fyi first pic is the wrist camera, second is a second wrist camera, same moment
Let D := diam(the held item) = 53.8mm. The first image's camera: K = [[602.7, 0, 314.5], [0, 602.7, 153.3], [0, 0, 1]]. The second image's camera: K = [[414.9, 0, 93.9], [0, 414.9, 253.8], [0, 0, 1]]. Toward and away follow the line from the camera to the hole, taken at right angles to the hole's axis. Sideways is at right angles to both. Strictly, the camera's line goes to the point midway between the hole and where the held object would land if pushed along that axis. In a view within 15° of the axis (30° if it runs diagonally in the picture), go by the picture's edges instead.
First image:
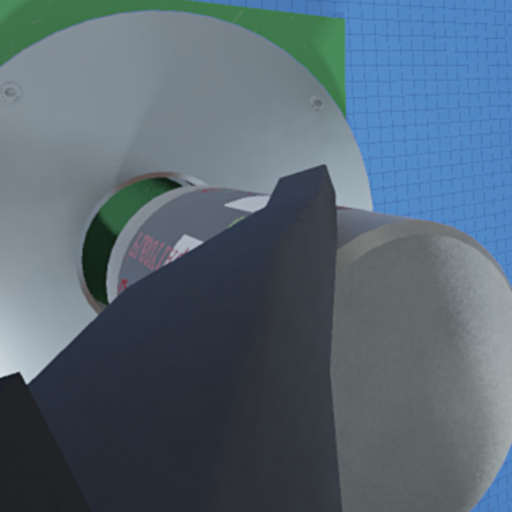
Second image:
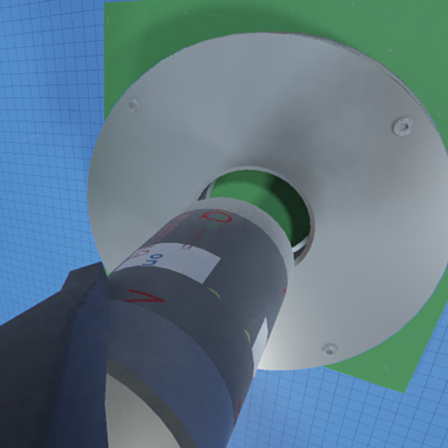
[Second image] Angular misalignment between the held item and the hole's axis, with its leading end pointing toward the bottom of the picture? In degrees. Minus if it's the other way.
0
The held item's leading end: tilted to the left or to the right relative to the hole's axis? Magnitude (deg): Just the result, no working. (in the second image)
0°
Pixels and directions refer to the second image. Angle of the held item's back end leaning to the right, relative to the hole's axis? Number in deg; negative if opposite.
0
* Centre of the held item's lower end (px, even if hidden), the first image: [195, 271]
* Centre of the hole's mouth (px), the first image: [163, 253]
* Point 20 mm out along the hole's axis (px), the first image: [179, 262]
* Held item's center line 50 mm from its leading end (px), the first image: [264, 309]
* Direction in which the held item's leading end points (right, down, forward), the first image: [-0.50, -0.01, 0.87]
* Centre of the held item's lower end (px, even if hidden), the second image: [225, 256]
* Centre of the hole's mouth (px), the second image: [246, 226]
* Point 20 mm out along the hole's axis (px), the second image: [235, 241]
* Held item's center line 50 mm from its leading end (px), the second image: [180, 319]
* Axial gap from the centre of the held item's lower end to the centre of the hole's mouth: 37 mm
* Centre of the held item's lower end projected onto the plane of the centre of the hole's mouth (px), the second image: [247, 226]
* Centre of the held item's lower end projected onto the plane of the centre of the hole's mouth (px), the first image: [162, 253]
